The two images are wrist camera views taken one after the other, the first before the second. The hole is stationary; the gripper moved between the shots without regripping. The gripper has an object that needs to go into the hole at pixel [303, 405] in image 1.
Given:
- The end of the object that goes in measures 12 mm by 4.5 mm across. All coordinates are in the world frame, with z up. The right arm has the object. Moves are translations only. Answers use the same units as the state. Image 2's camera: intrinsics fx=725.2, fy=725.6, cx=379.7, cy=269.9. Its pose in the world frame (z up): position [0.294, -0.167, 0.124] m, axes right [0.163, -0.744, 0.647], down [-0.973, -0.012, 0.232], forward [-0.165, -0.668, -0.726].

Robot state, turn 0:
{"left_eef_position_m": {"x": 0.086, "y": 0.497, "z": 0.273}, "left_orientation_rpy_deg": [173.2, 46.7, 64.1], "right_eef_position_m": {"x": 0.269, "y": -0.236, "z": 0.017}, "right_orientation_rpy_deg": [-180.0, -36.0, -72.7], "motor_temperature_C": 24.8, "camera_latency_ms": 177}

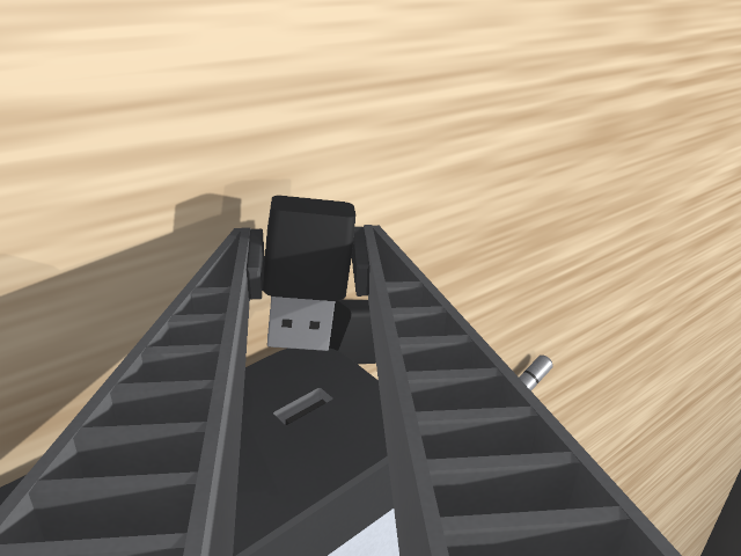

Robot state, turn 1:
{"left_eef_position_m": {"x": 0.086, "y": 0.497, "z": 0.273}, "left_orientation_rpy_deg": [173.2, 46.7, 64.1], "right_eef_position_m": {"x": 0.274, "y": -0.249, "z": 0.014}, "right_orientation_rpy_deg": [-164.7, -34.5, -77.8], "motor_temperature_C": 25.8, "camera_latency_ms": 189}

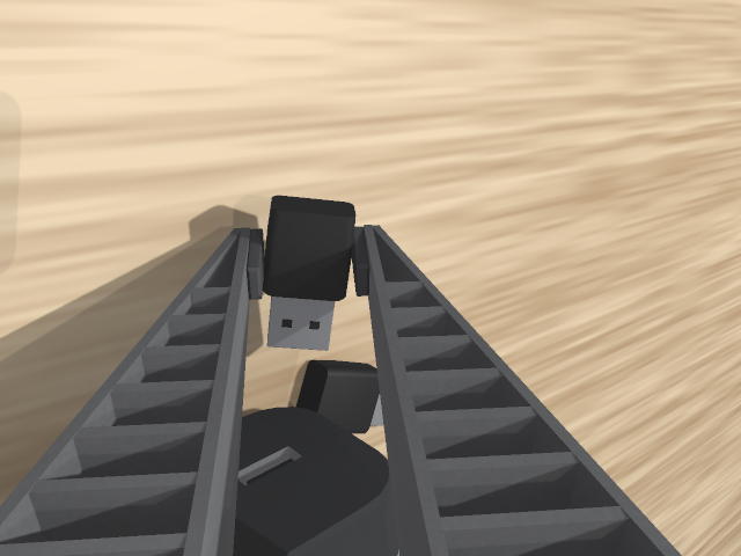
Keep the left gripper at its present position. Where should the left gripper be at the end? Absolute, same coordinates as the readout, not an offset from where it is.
{"x": 0.086, "y": 0.497, "z": 0.273}
